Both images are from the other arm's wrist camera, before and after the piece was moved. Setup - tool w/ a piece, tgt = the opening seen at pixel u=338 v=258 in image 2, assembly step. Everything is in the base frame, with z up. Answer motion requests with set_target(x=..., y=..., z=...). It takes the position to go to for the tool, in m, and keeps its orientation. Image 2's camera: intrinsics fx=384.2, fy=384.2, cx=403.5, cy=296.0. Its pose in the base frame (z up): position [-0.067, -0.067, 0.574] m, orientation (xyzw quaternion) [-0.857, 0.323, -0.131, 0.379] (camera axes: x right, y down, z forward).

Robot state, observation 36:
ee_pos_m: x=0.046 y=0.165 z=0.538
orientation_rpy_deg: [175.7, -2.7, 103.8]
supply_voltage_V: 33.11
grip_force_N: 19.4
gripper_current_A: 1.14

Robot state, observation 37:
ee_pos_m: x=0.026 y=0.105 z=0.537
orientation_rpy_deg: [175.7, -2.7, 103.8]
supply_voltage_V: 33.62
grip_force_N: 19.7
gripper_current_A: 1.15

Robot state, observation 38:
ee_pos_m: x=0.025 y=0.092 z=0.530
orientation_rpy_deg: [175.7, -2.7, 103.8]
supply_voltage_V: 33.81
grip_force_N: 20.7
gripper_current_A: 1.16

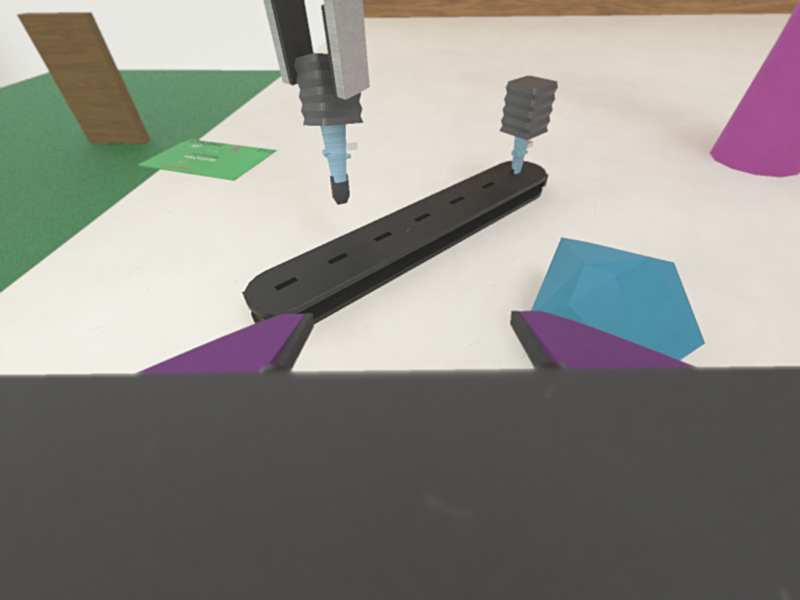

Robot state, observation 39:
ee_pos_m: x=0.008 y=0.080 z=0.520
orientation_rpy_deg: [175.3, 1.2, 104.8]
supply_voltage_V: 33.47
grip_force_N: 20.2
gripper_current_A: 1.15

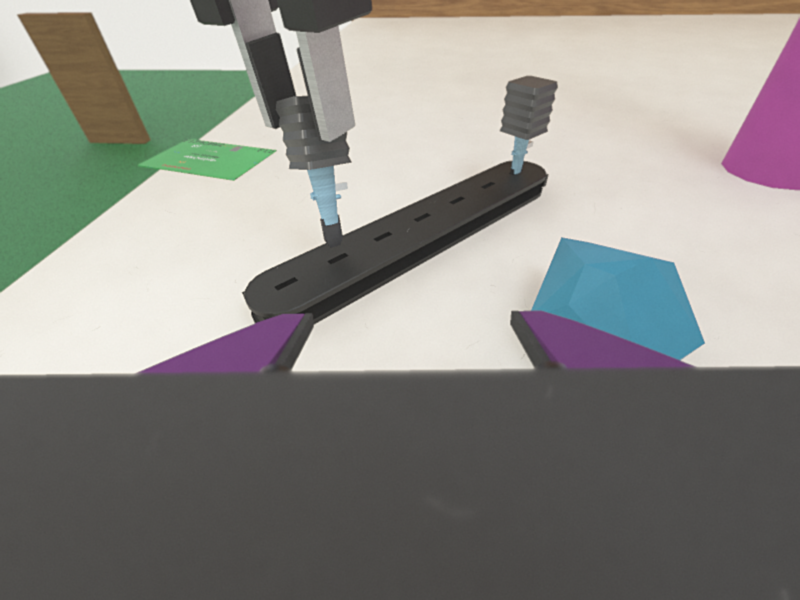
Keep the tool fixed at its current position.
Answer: set_target(x=0.008, y=0.080, z=0.520)
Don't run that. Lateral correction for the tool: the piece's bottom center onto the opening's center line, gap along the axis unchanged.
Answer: set_target(x=0.007, y=0.076, z=0.520)
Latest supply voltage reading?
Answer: 33.47 V
